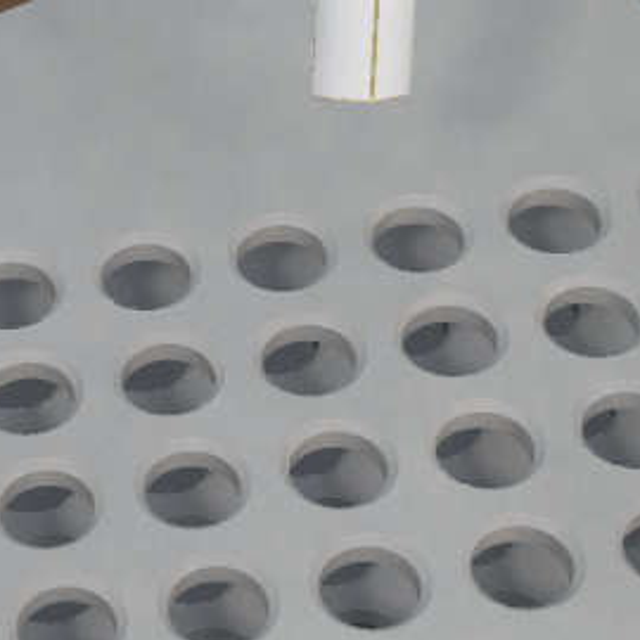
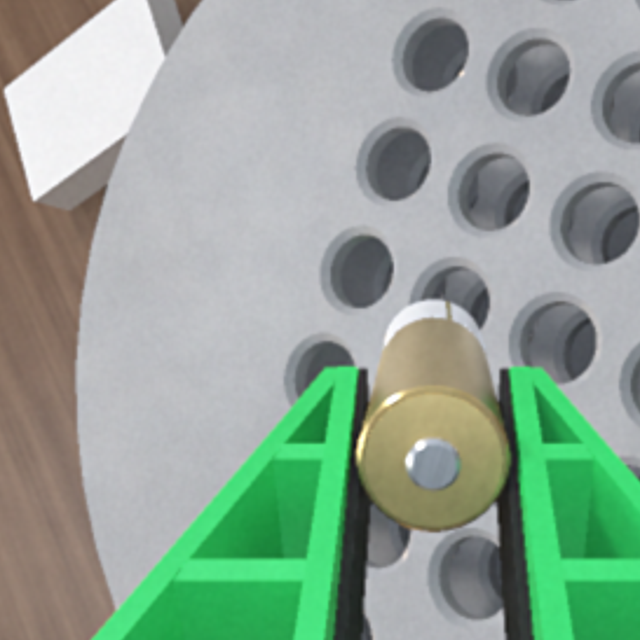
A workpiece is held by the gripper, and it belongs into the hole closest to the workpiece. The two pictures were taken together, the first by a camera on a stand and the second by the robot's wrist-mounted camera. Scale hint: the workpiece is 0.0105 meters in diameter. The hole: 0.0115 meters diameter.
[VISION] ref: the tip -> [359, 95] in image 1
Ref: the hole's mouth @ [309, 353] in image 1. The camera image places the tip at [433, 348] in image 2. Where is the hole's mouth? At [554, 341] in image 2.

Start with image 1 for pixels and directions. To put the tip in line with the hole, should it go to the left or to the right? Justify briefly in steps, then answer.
Tip at [359, 95], hole at [309, 353]
Gap along the axis ≈ 36.5 mm
Pushed straight in, it lands at [333, 328]
Its miss has a component of 21.1 px to the right
Scale that way ≈ 8.33 px/mm
Offset = 21.1 / 8.33 = 2.5 mm
Answer: left
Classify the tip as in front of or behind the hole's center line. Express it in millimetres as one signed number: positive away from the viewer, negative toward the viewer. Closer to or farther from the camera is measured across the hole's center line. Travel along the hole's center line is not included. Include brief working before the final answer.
Image 1: tip at [359, 95], hole at [309, 353]
Image 2: tip at [433, 348], hole at [554, 341]
Let g be the gap along the axis, d the offset away from image 1's camera, and s the offset to the right in image 1
s ≈ 2.5 mm
In image 1 it looks 27.7 mm out along the axis: 0.67 g + 0.74 d - 0.01 s = 27.7
In image 2 it looks 12.2 mm out along the axis: 0.41 g - 0.85 d + 0.32 s = 12.2
Solving: g = 36.7 mm, d = 4.3 mm
Answer: 4.3
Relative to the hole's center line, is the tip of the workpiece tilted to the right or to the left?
right
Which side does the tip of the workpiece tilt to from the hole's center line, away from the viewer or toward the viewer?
toward
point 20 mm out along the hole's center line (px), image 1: [321, 234]
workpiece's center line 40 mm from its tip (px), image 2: [433, 445]
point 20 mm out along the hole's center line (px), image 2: [487, 324]
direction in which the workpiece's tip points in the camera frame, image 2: [0.00, -0.15, 0.99]
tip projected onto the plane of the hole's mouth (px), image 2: [567, 375]
